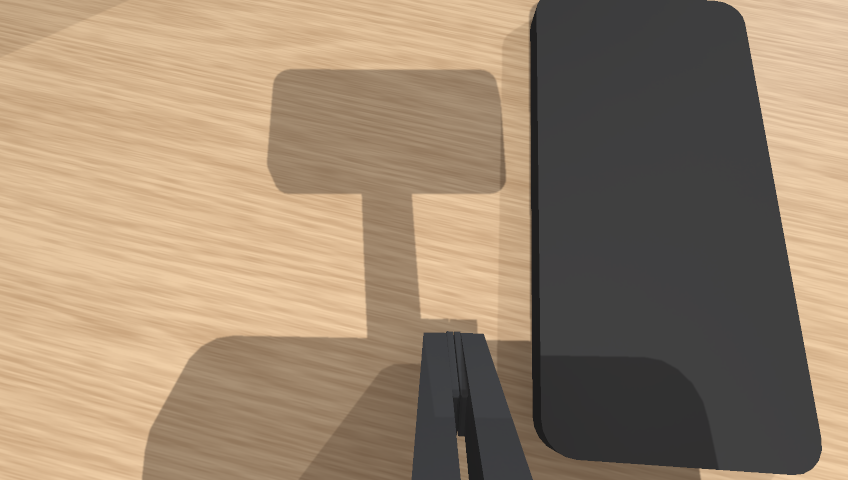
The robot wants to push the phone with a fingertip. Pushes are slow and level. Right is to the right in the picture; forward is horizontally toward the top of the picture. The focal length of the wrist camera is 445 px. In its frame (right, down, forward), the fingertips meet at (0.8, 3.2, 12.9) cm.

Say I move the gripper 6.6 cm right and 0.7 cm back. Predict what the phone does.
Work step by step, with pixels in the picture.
The push goes from (452, 349) to (681, 375).
In the picture, it goes mostly right.
The center of mass is at (650, 198).
The push's line passes below the center of mass.
Pushing right, below the center of mass, turns it counterclockwise.
Answer: It slides, and turns counterclockwise by about 25° (seen from above).
